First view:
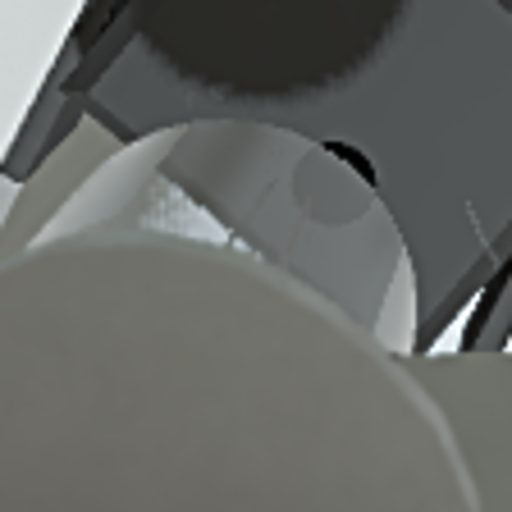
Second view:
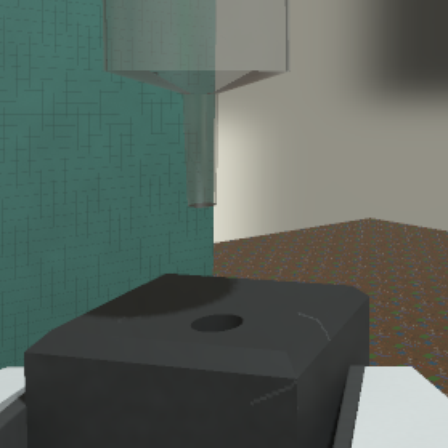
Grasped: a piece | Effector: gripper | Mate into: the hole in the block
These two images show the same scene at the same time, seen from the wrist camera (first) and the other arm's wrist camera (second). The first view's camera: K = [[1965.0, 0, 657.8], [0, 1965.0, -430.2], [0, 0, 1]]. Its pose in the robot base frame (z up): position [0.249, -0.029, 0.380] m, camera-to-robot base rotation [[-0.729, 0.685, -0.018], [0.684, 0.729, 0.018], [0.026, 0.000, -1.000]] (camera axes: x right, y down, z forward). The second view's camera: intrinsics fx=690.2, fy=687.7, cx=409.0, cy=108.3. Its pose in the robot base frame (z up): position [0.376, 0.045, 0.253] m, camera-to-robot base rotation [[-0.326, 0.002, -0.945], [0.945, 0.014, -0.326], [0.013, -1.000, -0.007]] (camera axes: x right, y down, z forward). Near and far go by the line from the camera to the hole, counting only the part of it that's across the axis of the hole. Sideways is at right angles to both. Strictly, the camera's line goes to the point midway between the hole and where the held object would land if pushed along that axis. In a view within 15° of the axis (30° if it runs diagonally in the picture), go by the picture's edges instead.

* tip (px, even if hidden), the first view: [283, 205]
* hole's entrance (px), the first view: [333, 183]
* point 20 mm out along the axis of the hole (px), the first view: [284, 282]
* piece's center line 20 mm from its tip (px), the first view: [219, 321]
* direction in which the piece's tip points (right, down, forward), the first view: [0.00, -0.03, 1.00]
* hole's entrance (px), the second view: [217, 322]
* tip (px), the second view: [202, 205]
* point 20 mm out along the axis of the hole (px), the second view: [215, 172]
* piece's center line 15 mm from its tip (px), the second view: [200, 94]
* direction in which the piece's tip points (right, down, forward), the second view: [0.00, 1.00, 0.05]
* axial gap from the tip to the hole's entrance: 15.2 mm
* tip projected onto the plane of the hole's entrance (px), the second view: [203, 315]
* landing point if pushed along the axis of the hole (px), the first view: [320, 138]
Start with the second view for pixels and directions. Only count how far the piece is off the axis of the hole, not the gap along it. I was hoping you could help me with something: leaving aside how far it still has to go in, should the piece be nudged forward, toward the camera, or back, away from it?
forward
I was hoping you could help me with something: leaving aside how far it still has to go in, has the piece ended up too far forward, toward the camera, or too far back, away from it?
back
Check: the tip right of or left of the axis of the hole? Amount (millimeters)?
1.7 mm left
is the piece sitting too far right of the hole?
no
